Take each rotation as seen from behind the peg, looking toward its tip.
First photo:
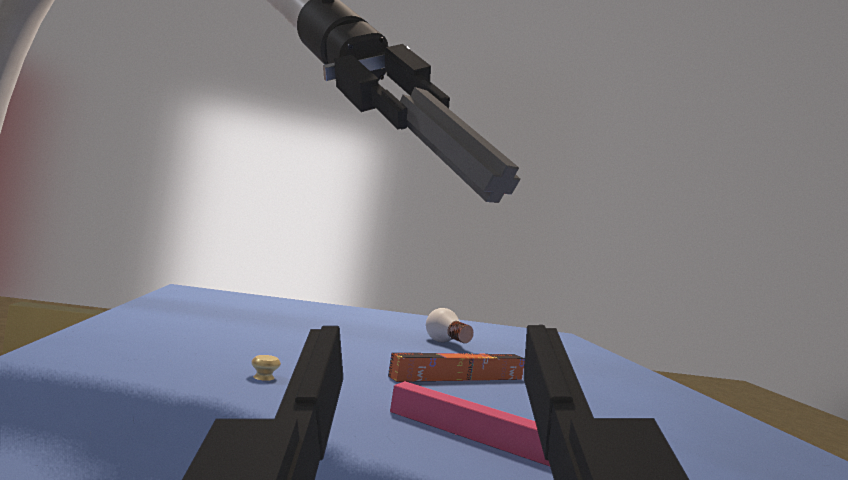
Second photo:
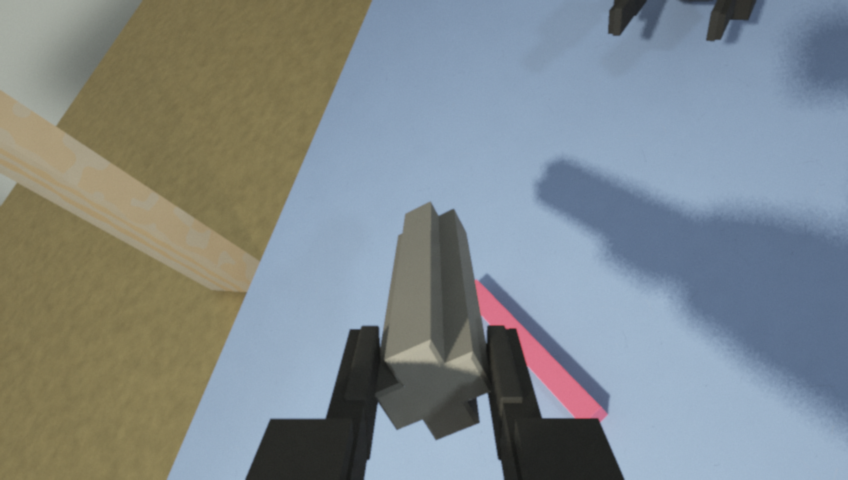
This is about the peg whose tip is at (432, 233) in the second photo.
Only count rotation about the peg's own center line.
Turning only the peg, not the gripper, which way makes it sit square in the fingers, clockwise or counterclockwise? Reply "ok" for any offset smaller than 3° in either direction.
Clockwise
